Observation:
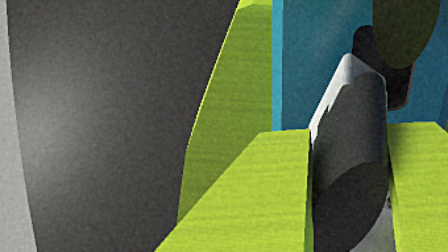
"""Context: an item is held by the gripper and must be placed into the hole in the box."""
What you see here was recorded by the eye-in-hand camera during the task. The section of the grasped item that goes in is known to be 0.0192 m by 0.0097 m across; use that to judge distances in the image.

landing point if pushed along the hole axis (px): x=350, y=72
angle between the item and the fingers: 3.6 degrees
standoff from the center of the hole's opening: 8.7 mm
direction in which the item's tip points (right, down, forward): [0.03, -0.66, 0.75]
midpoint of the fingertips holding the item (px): x=347, y=137
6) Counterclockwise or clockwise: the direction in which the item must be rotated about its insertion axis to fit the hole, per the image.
counterclockwise
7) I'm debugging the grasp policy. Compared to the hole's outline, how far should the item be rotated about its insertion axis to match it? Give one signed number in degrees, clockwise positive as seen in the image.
-19.1°
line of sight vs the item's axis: 33.1 degrees
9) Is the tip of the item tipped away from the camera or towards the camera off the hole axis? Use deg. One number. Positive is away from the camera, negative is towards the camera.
4.2
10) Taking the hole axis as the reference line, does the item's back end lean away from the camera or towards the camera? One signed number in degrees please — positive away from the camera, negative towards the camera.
-4.2
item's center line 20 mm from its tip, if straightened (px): x=345, y=170
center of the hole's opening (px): x=381, y=73
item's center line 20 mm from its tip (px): x=346, y=163
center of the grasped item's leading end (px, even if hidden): x=348, y=98
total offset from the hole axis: 6.5 mm
